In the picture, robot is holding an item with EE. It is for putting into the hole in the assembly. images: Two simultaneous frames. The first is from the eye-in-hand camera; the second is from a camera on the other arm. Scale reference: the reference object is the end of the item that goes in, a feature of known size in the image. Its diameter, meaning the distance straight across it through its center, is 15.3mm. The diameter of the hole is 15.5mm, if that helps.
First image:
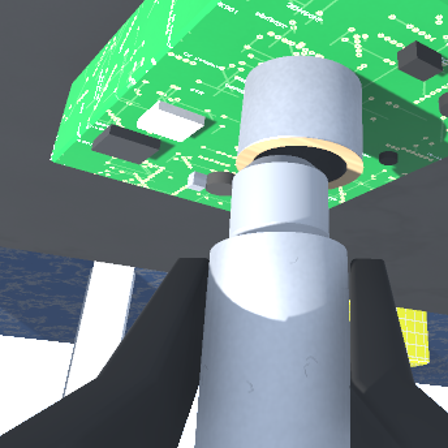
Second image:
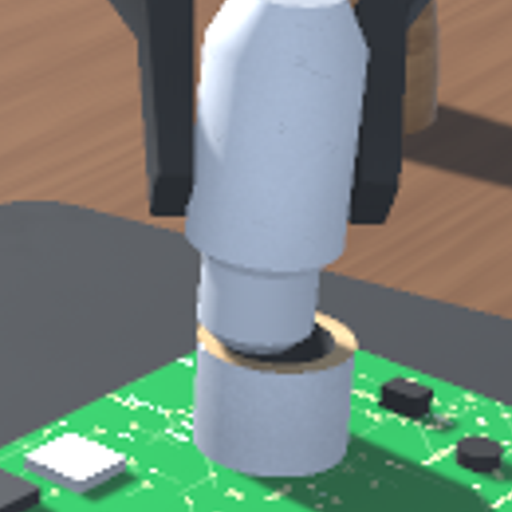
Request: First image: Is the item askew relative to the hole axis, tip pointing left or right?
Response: left
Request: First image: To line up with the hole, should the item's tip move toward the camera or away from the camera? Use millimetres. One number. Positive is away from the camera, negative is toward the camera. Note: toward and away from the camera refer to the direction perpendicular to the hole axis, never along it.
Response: -0.6
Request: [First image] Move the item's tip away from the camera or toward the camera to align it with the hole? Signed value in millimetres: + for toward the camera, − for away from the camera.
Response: 0.6
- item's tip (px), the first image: [280, 169]
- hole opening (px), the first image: [299, 166]
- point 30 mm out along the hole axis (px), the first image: [290, 367]
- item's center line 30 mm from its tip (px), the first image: [276, 370]
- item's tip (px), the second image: [253, 335]
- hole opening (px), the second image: [276, 338]
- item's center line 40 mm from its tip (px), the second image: [285, 50]
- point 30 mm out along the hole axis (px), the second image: [291, 126]
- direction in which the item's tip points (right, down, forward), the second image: [-0.06, 0.94, 0.32]
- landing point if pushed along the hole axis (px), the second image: [252, 338]
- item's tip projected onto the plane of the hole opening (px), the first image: [280, 167]
